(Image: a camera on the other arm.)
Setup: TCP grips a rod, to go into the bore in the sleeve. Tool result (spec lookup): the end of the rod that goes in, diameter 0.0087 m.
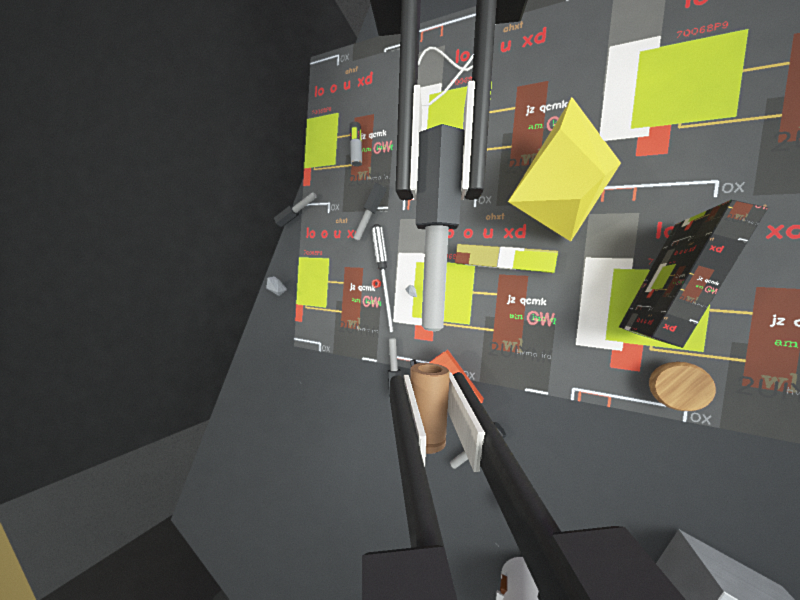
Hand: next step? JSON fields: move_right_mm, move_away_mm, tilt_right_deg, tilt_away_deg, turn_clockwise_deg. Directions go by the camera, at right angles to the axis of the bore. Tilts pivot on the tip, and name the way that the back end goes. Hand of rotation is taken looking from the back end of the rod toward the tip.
{"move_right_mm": 0.0, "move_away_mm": 0.0, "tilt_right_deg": 0, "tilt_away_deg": 0, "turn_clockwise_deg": 0}

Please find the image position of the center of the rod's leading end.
(432, 329)

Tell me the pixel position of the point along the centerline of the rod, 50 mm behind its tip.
(438, 198)

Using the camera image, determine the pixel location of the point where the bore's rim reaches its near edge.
(429, 372)

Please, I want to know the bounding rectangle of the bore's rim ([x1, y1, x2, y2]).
[417, 364, 442, 373]

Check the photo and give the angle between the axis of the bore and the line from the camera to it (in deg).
71 deg

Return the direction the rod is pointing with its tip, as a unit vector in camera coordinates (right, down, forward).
[-0.03, 0.99, 0.11]

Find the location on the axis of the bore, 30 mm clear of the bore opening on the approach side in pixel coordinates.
(433, 294)

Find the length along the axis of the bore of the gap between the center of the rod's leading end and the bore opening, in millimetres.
15.9 mm

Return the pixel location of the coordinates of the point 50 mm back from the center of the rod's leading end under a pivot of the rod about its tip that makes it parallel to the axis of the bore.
(438, 198)

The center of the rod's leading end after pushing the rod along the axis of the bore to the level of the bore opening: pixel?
(430, 368)
